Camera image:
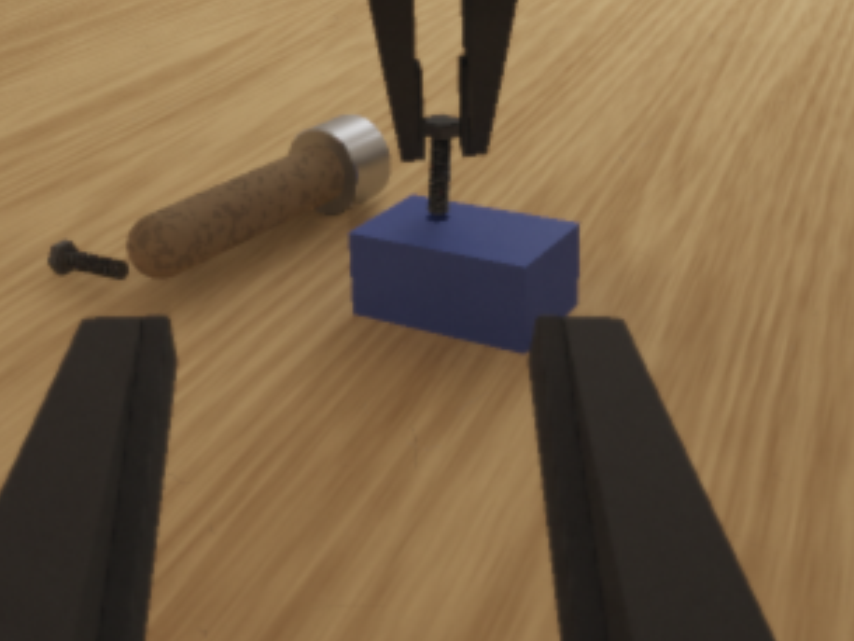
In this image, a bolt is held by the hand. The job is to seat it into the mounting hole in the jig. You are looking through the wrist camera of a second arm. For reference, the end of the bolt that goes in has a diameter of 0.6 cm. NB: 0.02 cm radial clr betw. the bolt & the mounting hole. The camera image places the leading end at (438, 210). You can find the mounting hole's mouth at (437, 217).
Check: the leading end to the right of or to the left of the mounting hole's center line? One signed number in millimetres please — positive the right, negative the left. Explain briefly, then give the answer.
Leading end at (438, 210), mounting hole at (437, 217)
Gap along the axis ≈ 1.6 mm
Pushed straight in, it lands at (438, 216)
Its miss has a component of 0.9 px to the right
Scale that way ≈ 3.7 px/mm
Offset = 0.9 / 3.7 = 0.2 mm
Answer: +0.2
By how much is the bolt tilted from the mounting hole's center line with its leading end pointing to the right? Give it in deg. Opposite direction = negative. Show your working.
Leading end at (438, 210)
20 mm back along its center line: (440, 140)
If it were straight, that would be at (436, 139)
The difference has a component of 4.3 px to the right
At about 3.79 px/mm, that's 4.3 / 3.79 = 1.1 mm
Its back end leans asin(1.1 / 20) = 3° that way, so its leading end points to the left
Answer: -3
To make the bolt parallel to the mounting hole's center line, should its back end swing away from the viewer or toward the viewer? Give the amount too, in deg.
away, 2 degrees
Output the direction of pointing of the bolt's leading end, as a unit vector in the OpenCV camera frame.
[-0.01, 0.91, 0.43]
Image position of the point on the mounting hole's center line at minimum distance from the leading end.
(437, 211)
